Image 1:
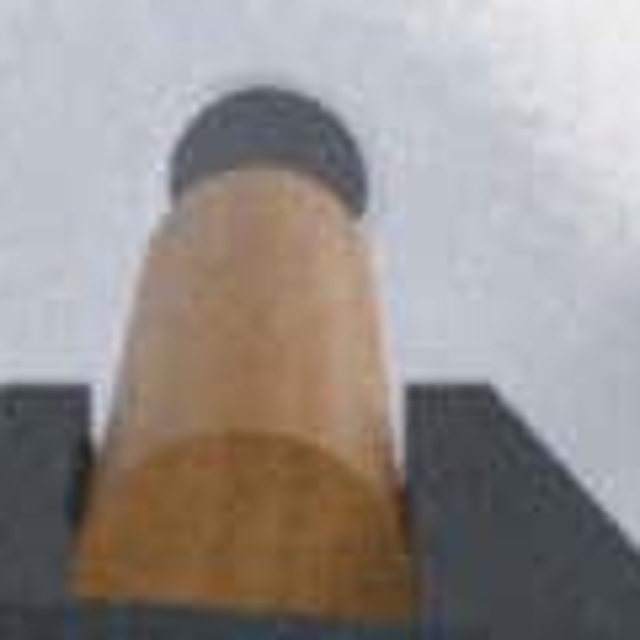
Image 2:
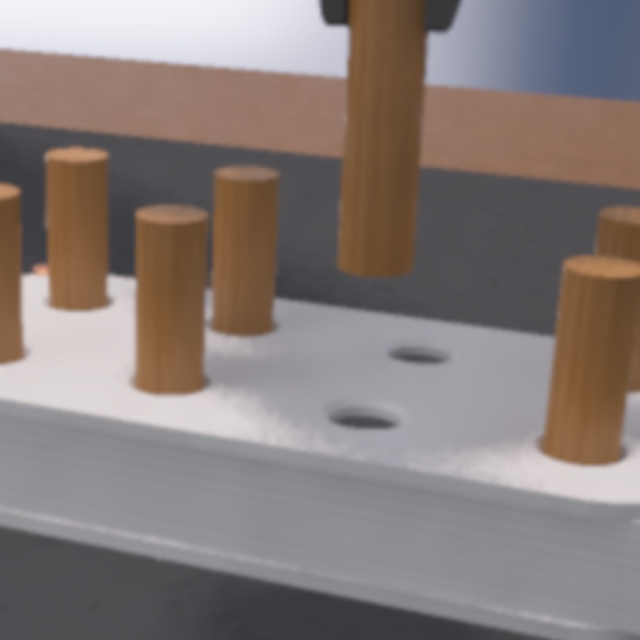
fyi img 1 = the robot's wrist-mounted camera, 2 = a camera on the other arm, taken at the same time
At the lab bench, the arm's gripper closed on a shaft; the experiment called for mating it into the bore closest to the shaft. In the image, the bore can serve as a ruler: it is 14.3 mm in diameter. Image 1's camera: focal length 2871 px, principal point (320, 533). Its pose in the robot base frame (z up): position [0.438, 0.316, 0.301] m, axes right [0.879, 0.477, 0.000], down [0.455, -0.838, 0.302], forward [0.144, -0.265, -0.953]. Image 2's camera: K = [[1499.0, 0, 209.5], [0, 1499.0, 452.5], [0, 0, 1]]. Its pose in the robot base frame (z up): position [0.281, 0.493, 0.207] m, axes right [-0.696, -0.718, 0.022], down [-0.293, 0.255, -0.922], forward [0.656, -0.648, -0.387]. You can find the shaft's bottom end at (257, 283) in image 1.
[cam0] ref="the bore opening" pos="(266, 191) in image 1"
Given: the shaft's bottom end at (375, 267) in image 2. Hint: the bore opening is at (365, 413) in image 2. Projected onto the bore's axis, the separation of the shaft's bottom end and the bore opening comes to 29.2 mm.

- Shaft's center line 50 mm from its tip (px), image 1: (244, 530)
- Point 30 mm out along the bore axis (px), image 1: (257, 286)
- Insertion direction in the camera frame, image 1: [0.00, -0.30, 0.95]
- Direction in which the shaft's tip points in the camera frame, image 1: [-0.01, -0.30, 0.95]
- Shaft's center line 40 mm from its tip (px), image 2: (387, 46)
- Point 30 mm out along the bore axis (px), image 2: (375, 262)
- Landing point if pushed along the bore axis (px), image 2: (365, 413)
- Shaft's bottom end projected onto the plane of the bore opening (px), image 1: (266, 191)
